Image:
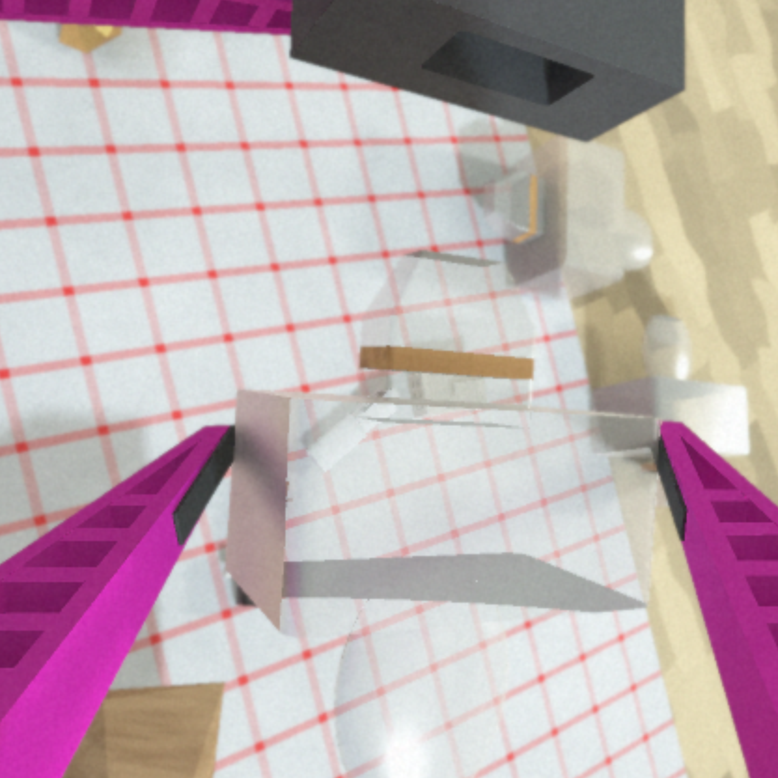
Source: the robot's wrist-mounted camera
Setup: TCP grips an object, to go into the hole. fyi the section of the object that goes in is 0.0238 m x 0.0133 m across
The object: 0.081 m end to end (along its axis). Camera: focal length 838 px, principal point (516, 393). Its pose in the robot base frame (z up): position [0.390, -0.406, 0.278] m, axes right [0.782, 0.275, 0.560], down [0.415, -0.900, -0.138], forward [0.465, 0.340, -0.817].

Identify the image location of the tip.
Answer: (454, 258)
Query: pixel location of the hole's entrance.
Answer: (508, 71)
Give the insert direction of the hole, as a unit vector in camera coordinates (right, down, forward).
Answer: [0.02, -0.99, 0.10]
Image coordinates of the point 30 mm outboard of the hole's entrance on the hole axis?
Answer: (504, 262)
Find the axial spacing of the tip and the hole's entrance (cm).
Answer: 2.92 cm
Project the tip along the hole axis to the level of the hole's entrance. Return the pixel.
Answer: (459, 75)
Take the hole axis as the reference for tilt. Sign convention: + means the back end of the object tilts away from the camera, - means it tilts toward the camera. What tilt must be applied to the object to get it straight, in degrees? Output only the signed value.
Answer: -6
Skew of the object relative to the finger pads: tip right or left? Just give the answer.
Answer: right
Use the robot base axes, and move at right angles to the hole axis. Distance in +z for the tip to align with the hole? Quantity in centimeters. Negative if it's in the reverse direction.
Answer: 0.56
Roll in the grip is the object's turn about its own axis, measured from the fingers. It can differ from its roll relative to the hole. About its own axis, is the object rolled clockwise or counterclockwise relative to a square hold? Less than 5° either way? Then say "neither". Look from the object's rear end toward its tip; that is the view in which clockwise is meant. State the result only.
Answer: clockwise
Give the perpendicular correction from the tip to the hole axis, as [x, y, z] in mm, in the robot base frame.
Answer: [5.3, 1.6, 5.6]
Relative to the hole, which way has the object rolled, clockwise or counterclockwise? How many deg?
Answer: counterclockwise, 3°
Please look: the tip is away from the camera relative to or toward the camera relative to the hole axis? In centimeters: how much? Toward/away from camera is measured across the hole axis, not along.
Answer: away, 0.19 cm
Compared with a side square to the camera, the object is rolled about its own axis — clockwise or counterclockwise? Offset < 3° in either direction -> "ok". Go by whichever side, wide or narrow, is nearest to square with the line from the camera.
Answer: clockwise
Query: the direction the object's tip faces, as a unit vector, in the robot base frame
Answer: [-0.36, 0.91, 0.18]
